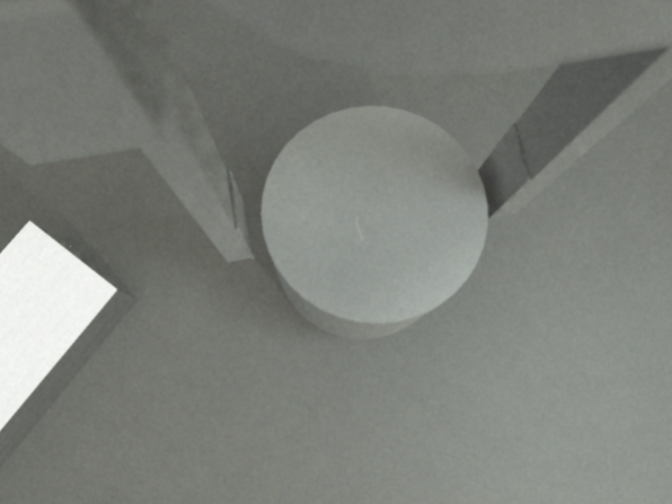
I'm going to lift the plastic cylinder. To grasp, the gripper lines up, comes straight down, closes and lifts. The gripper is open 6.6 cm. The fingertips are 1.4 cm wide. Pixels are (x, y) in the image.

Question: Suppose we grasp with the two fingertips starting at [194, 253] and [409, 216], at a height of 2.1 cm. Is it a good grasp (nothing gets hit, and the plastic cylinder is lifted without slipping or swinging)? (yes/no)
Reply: no
